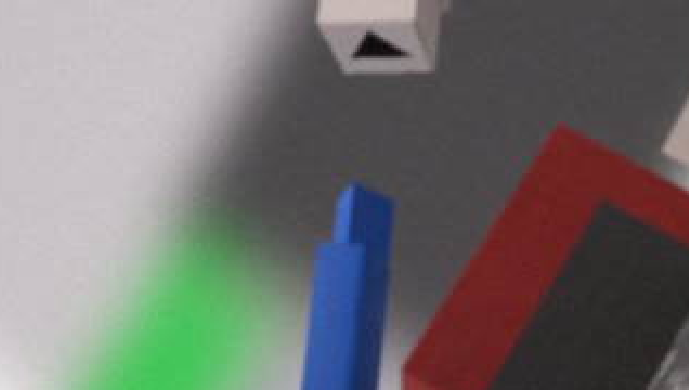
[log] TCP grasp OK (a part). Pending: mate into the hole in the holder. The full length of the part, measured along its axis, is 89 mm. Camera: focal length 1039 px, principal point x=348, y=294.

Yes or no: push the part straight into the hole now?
Yes. It's lined up and straight, so push it straight in.
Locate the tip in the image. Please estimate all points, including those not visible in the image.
x=362, y=193
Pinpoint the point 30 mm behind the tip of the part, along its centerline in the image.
x=343, y=365
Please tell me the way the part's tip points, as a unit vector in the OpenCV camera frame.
[0.11, -0.97, 0.24]
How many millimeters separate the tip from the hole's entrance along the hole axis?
27.1 mm
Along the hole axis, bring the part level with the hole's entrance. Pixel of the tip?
x=378, y=49
